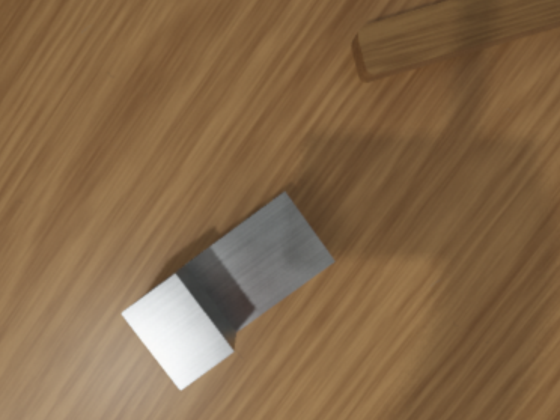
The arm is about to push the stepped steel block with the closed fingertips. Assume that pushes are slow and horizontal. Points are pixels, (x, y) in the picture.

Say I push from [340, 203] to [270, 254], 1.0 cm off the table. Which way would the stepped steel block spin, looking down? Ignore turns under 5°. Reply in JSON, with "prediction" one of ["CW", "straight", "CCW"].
{"prediction": "straight"}
